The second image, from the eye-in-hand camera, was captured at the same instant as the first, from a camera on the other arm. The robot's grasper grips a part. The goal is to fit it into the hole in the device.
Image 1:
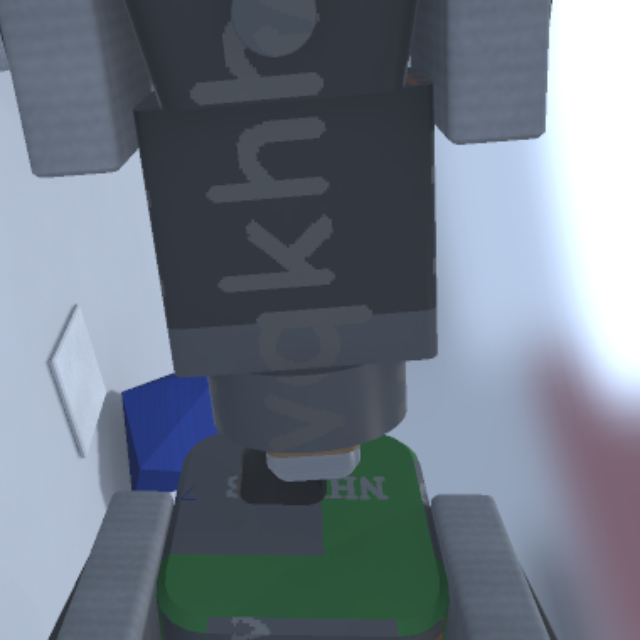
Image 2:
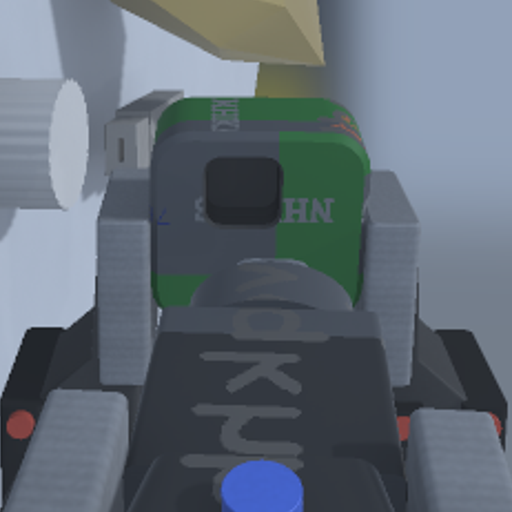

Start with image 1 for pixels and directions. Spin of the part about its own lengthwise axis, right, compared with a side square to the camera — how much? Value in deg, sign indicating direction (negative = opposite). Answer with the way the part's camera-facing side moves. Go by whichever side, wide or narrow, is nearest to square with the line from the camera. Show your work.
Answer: Across its tip, its midline runs from [276, 457] to [350, 452]
Square to the camera, that would run from [276, 457] to [350, 451]
So it's rolled about 1° left
Answer: -1

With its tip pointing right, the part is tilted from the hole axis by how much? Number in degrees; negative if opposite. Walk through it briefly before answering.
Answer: Tip at [313, 454]
50 mm back along its center line: [279, 59]
If it were straight, that would be at [315, 60]
The difference has a component of 35.7 px left
At about 9.64 px/mm, that's 35.7 / 9.64 = 3.7 mm
Its tail end leans asin(3.7 / 50) = 4° that way, so its tip points right
Answer: +4

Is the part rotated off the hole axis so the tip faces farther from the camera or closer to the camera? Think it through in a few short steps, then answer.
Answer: If it were straight, the part would be seen about 50° from end-on
It's seen about 52° from end-on
Its tail end leans 52 - 50 = 2° farther from the camera, so its tip points closer to the camera
Answer: closer

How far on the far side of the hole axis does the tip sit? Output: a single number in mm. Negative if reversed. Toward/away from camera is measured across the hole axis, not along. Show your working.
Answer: Image 1: tip at [313, 454], hole at [282, 472]
Image 2: tip at [272, 286], hole at [243, 193]
Let g be the gap along the axis, d the offset away from image 1's camera, and s the offset to the right in image 1
s ≈ 4.4 mm
In image 1 it looks 2.1 mm out along the axis: 0.75 g + 0.66 d - 0.02 s = 2.1
In image 2 it looks 14.4 mm out along the axis: 0.46 g - 0.88 d + 0.05 s = 14.4
Solving: g = 11.7 mm, d = -10.0 mm
Answer: -10.0

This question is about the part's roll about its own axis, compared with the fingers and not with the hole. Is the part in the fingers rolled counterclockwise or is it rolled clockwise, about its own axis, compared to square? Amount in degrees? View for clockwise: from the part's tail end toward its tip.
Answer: counterclockwise, 1 degree
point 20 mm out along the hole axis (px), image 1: [280, 355]
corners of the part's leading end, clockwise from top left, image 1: [276, 434], [347, 429], [354, 477], [276, 482]
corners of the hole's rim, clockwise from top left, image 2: [206, 159], [280, 160], [278, 226], [206, 225]
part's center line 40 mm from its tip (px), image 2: [265, 474]
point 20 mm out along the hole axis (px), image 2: [246, 259]
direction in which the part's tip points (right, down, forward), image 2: [0.06, -0.30, 0.95]
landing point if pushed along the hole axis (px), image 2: [268, 247]
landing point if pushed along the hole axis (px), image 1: [313, 524]
